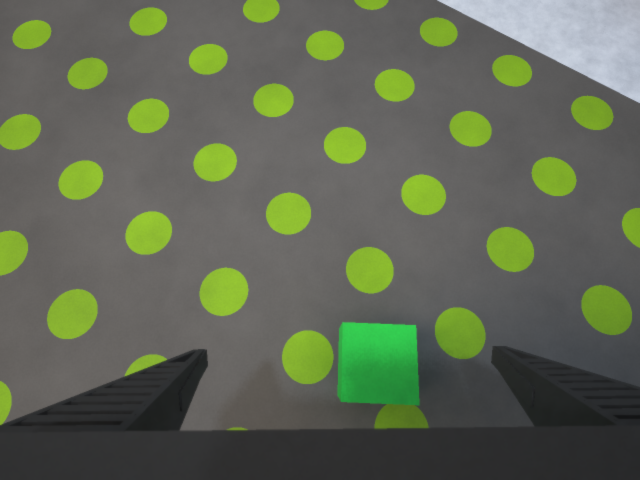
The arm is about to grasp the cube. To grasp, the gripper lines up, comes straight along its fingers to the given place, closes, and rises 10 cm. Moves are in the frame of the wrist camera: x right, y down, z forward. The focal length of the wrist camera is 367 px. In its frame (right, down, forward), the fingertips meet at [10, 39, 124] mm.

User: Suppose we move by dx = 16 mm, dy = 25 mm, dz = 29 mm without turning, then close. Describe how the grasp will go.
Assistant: The fingers miss it, and close on air.

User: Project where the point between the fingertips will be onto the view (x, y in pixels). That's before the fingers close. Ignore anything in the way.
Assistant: [383, 392]

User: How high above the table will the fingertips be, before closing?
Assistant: 40 mm

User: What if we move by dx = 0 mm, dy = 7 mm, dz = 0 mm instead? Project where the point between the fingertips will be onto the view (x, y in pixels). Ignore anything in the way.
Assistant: [349, 375]

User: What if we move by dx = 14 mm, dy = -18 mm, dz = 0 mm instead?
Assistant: [392, 302]
